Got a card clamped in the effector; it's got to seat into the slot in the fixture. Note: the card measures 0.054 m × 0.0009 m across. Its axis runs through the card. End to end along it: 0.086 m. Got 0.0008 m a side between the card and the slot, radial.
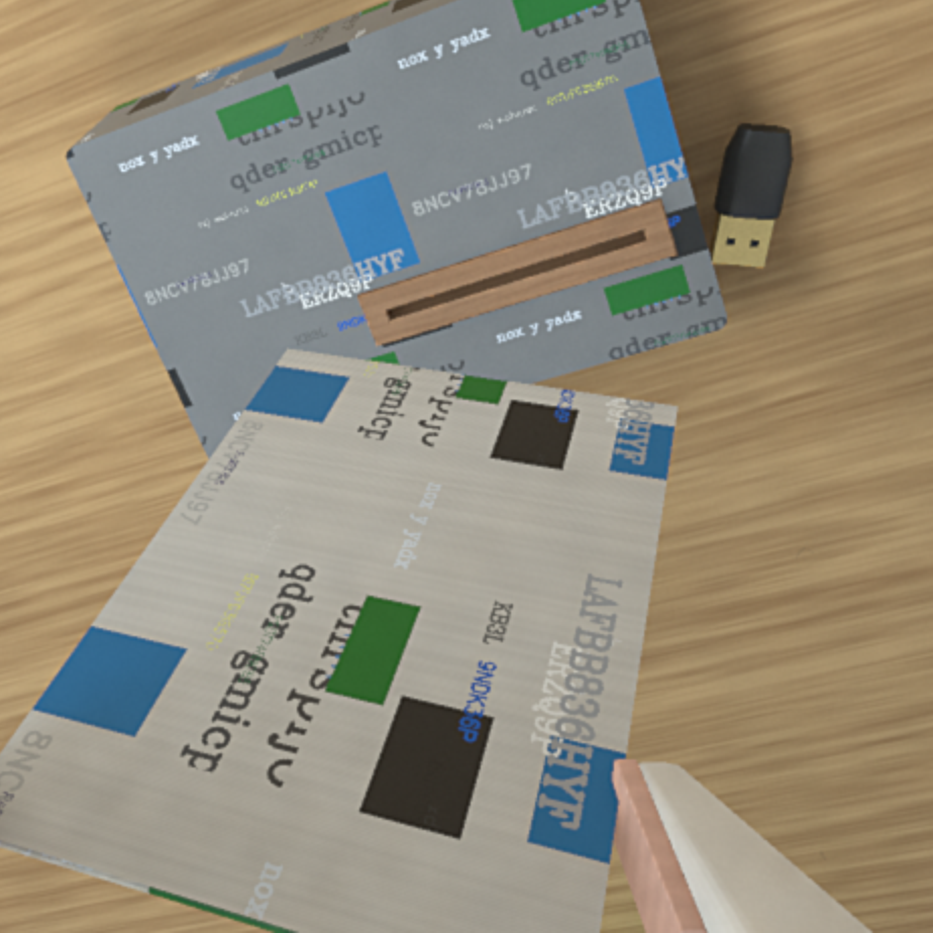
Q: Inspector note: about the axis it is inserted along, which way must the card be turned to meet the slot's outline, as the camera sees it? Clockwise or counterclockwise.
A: counterclockwise
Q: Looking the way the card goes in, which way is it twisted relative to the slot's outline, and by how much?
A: Clockwise, 21°
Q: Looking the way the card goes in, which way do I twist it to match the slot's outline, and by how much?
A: Counterclockwise, 21°
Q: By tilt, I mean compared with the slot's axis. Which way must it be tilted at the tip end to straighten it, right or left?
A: left
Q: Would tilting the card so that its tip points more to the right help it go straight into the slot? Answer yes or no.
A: no
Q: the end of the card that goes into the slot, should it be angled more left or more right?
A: left
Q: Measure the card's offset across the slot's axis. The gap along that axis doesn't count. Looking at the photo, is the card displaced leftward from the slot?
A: Yes
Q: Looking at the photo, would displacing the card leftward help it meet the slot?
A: No
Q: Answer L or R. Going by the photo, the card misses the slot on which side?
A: L
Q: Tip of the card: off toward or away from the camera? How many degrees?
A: Toward, 4°
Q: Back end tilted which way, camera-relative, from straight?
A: Away from the camera.
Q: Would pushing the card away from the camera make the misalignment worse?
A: No
